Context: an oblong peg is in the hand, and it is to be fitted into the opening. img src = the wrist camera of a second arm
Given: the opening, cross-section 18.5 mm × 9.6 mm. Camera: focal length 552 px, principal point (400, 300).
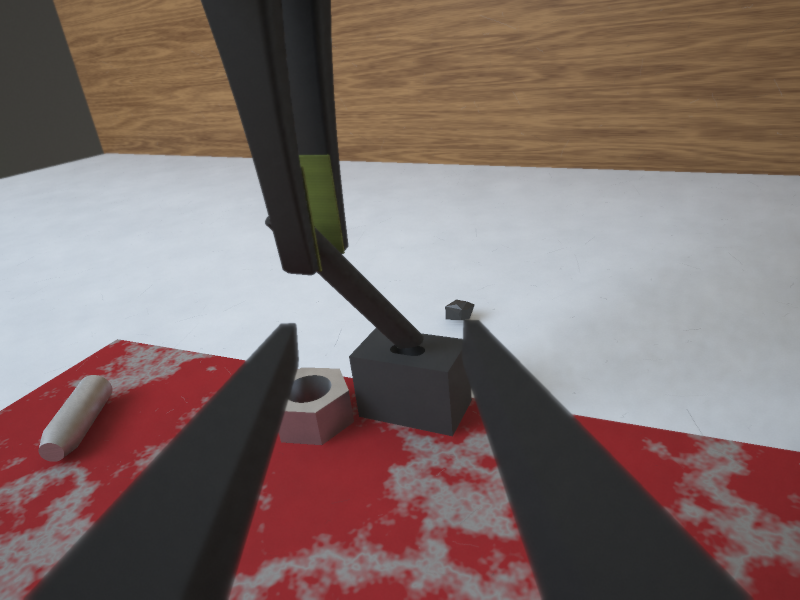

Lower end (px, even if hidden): (410, 341)
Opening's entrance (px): (407, 349)
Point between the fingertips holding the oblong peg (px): (317, 261)
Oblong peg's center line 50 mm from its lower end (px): (348, 281)
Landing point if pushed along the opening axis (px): (411, 350)
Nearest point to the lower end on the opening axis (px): (406, 341)
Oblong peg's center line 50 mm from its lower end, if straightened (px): (400, 247)
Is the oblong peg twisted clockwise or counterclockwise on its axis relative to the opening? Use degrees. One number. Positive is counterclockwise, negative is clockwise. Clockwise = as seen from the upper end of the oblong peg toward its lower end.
1
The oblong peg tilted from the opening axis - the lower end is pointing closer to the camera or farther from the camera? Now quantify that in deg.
Farther, 17 degrees
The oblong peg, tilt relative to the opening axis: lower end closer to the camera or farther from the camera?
Farther
